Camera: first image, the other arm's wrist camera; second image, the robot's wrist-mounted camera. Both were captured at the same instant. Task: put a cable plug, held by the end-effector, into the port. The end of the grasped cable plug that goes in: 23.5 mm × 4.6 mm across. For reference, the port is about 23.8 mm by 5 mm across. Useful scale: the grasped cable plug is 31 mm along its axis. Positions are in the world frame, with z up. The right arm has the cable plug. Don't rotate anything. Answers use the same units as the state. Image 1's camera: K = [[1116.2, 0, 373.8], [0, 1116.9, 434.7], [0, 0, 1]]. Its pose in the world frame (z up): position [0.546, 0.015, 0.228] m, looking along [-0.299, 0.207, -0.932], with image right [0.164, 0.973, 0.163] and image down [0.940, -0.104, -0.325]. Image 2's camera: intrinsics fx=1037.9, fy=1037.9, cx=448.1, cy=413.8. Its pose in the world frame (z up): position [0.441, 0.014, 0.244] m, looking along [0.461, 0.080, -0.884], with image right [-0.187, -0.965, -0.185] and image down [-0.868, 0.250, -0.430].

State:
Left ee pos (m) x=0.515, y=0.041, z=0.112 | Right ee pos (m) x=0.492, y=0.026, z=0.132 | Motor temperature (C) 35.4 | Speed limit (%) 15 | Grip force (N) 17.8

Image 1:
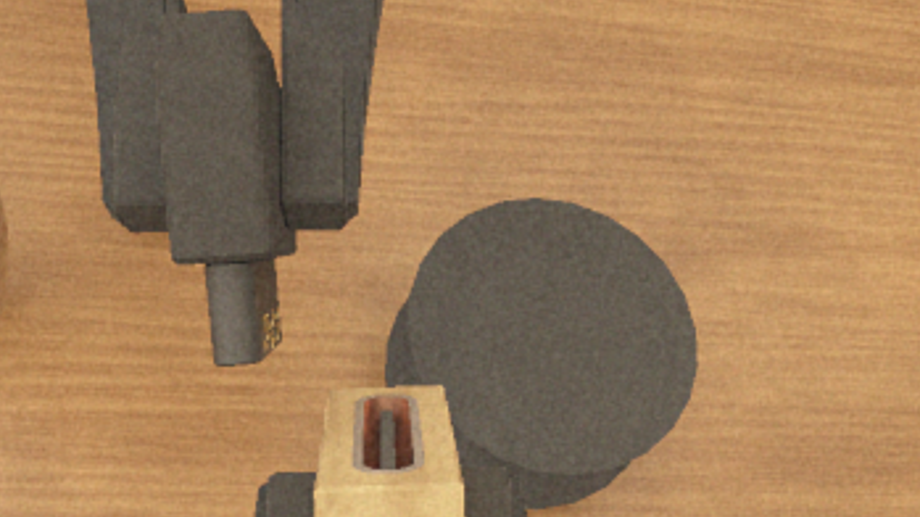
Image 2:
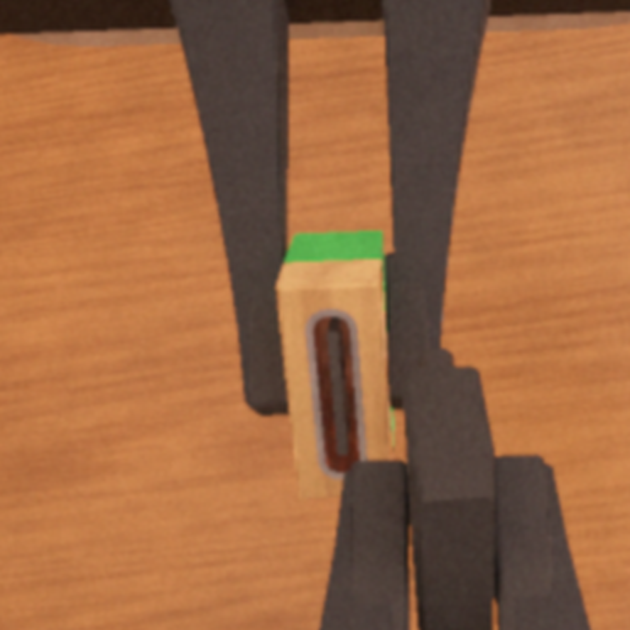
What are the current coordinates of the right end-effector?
x=0.492, y=0.026, z=0.132
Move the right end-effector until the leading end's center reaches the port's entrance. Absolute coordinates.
x=0.501, y=0.039, z=0.130
